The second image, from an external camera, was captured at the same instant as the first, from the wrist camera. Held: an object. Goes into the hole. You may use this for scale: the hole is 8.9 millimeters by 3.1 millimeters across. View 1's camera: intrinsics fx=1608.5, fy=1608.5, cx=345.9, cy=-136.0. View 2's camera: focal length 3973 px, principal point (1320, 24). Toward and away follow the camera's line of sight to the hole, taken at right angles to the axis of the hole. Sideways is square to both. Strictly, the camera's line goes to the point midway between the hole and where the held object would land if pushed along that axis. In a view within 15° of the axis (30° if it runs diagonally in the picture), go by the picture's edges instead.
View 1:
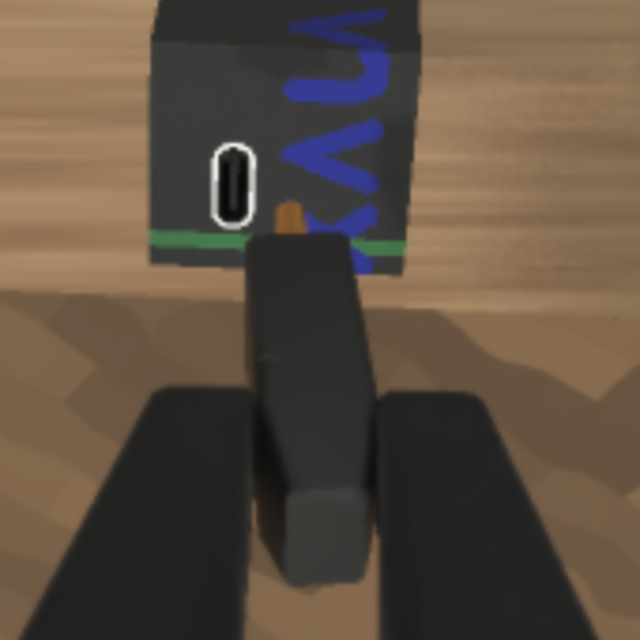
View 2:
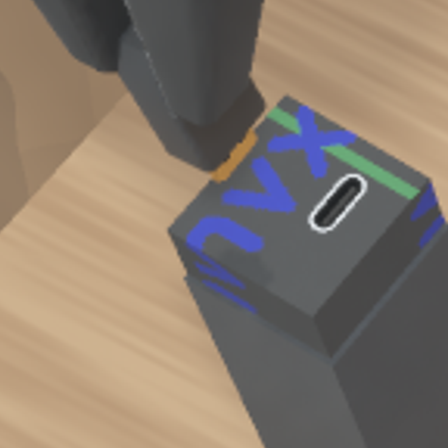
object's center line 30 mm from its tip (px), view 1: (322, 511)
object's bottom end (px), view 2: (234, 157)

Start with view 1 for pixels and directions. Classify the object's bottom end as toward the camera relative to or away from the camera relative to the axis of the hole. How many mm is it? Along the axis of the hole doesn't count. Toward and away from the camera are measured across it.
toward, 9 mm

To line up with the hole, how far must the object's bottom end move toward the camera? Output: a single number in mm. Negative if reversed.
-9
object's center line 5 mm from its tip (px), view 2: (222, 137)
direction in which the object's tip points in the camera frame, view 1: [-0.11, -0.37, 0.92]
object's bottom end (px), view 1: (289, 242)

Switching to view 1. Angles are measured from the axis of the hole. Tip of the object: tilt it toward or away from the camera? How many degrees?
Toward, 2°

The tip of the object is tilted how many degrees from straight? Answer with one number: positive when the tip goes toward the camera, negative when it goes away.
-2°
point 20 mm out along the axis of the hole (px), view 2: (309, 129)
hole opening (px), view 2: (338, 202)
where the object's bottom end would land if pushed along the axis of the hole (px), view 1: (295, 113)
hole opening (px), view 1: (233, 186)

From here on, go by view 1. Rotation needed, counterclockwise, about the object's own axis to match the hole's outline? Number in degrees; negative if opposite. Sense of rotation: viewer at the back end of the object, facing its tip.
-2
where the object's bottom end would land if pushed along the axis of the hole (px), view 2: (265, 230)

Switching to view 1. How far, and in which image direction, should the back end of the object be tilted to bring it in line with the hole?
6° to the left

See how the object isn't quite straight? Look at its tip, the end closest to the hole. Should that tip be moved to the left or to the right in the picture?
Right

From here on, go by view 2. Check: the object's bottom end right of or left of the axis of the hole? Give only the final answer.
left

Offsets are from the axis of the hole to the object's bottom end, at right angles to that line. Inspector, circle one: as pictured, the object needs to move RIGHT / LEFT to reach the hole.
Right
